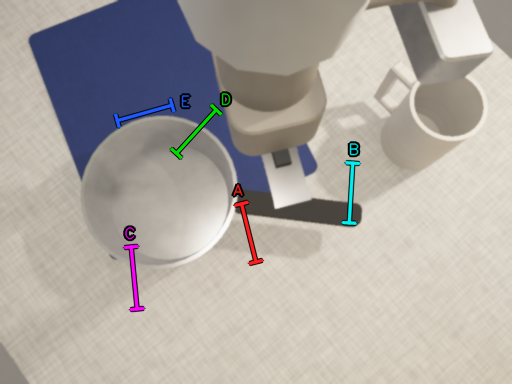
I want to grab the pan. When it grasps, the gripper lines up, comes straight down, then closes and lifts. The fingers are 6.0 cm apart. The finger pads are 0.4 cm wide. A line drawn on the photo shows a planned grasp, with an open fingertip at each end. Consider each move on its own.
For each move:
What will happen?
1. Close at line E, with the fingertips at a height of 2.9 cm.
The fingers miss it, and close on air.
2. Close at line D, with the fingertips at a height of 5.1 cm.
It swings in the fingers, since they grip too far from its center of mass.
